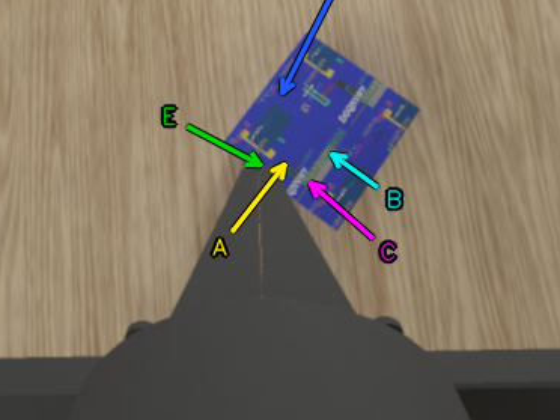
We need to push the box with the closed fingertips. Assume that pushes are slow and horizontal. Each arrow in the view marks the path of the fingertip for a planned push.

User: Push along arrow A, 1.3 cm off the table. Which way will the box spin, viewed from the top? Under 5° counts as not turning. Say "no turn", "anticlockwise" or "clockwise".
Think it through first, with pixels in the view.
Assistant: The push goes from (233, 230) to (284, 164).
In the view, it goes mostly up.
The center of mass is at (312, 133). Projected to the push's height, it's at (307, 136).
The push's line passes through the center of mass.
Pushing up, through the center of mass, slides it with almost no turn.
Answer: no turn
